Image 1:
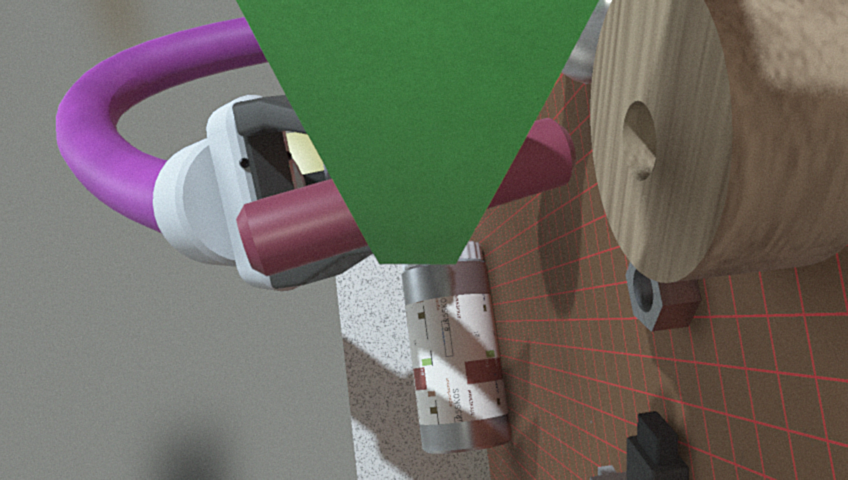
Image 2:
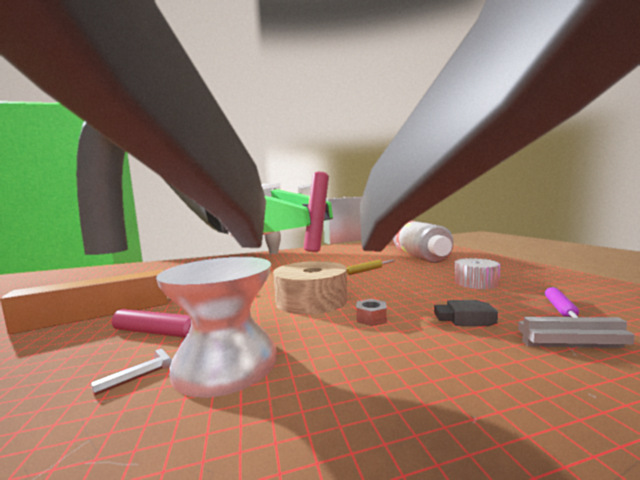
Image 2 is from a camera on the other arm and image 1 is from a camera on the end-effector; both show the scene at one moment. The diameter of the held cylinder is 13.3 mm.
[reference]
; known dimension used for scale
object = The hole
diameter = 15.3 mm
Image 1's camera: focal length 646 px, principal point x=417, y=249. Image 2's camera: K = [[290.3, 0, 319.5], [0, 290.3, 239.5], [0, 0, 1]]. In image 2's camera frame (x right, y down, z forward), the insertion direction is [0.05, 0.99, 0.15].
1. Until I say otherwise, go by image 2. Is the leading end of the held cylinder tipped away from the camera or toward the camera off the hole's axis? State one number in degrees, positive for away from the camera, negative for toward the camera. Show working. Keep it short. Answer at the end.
If it were straight, the held cylinder would be seen about 79° from end-on
It's seen about 87° from end-on
Its tail end leans 87 - 79 = 8° away from the camera, so its leading end points toward the camera
Final answer: -8
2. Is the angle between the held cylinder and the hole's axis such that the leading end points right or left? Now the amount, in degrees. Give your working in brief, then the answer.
Leading end at x=311, y=251
50 mm back along its center line: x=319, y=188
If it were straight, that would be at x=308, y=186
The difference has a component of 11.1 px right
At about 1.31 px/mm, that's 11.1 / 1.31 = 8.5 mm
Its tail end leans asin(8.5 / 50) = 10° that way, so its leading end points left
Final answer: Left, 10°
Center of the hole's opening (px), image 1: x=638, y=141
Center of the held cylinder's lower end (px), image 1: x=563, y=149
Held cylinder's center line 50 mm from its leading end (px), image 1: x=310, y=224
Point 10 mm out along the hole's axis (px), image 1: x=588, y=146
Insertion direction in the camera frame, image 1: [0.99, -0.11, 0.07]
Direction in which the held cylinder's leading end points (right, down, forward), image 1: [0.94, -0.29, 0.18]
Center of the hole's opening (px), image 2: x=312, y=270
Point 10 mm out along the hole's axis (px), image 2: x=311, y=257
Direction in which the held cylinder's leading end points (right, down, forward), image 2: [-0.12, 0.99, 0.01]
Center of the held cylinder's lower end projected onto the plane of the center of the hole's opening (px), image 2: x=312, y=270
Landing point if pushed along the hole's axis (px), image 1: x=638, y=141
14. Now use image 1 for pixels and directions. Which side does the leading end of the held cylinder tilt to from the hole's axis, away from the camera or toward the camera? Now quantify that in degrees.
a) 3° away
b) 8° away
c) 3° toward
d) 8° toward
b
